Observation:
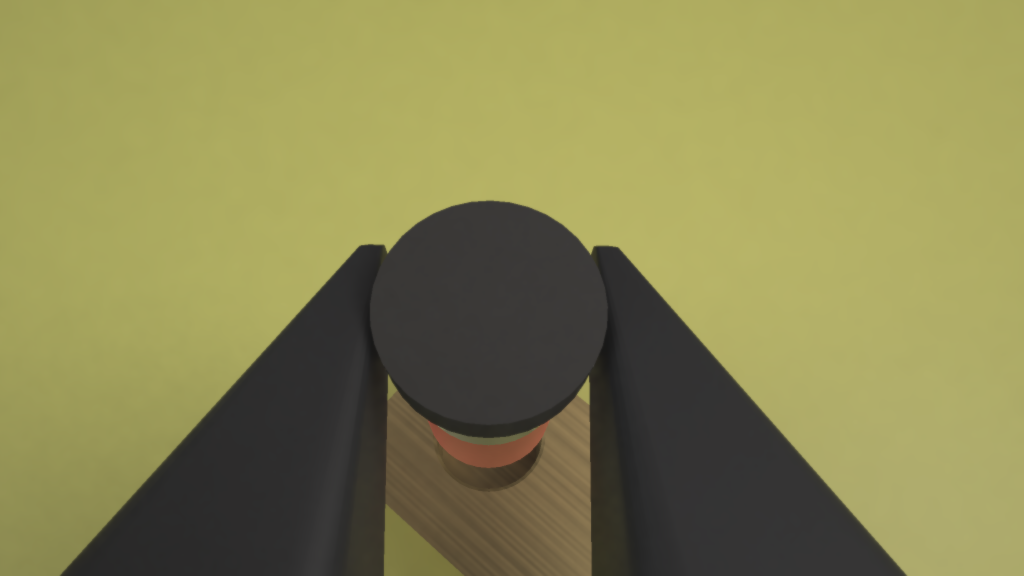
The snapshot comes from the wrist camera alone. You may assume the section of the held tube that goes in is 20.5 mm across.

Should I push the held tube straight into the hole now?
Yes. It's lined up and straight, so push it straight in.

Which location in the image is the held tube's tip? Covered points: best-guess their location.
(488, 405)

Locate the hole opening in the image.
(489, 433)

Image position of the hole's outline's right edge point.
(542, 433)

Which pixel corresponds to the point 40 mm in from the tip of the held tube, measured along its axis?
(489, 332)

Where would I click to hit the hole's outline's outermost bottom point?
(488, 488)

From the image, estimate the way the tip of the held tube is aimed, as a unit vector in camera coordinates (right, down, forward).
[-0.03, 0.36, 0.93]

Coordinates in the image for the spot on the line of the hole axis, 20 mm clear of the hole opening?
(489, 413)

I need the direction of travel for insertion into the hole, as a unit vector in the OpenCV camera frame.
[-0.03, 0.36, 0.93]

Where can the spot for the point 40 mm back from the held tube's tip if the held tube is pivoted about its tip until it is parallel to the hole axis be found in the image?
(488, 332)

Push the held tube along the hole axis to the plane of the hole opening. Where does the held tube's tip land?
(489, 432)

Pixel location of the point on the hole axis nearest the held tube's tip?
(489, 407)
